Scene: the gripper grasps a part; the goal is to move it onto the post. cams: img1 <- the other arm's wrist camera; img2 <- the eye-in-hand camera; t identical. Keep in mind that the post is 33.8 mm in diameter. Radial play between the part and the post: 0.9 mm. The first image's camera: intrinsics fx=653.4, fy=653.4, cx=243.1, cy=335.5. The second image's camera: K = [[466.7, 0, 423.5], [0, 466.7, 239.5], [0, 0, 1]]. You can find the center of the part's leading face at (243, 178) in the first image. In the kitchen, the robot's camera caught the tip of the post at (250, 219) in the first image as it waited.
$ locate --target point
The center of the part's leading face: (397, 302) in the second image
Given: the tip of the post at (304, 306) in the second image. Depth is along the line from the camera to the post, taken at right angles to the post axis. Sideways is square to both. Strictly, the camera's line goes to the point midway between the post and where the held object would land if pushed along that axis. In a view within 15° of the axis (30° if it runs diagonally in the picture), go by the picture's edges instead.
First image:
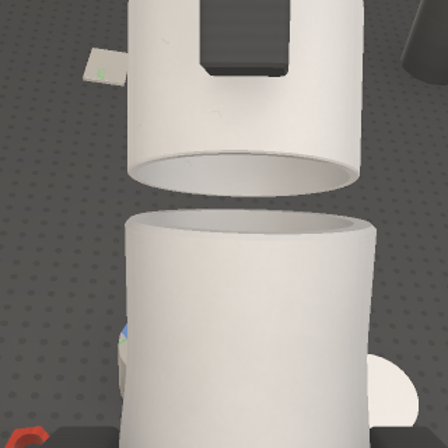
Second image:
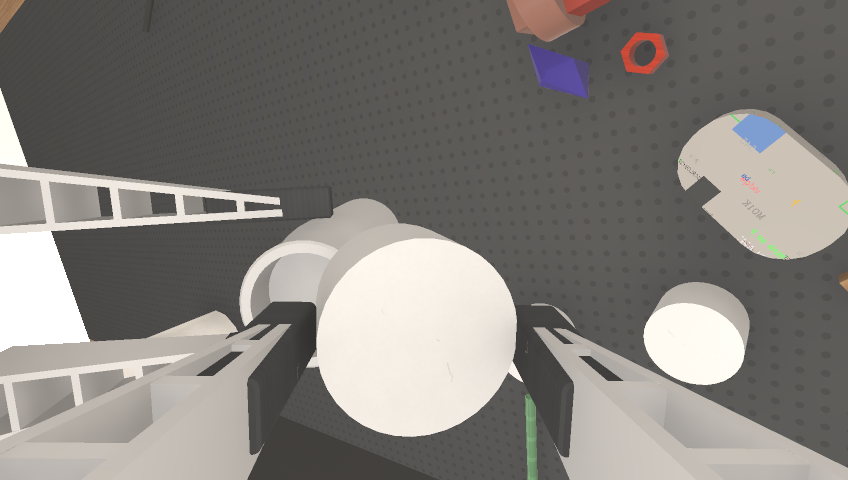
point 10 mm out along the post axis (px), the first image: (253, 142)
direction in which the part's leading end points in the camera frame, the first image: [-0.02, 1.00, 0.05]
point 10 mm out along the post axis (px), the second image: (294, 318)
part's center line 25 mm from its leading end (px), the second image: (419, 336)
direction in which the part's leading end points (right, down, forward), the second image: [-0.23, -0.13, 0.96]
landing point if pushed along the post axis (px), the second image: (398, 297)
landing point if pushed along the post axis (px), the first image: (242, 205)
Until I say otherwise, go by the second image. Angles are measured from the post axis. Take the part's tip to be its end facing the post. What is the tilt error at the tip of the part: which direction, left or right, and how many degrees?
Left, 11°
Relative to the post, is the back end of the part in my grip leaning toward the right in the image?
Yes
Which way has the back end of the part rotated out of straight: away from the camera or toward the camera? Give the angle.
Toward the camera, 7°
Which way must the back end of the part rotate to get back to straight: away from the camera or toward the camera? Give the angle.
Away from the camera, 7°
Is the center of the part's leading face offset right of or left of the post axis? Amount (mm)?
right, 20.0 mm
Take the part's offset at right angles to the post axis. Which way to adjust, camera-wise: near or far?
Far.
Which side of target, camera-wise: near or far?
Near.
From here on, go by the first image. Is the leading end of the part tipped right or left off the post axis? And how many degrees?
right, 1°
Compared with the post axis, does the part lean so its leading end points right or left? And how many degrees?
right, 1°
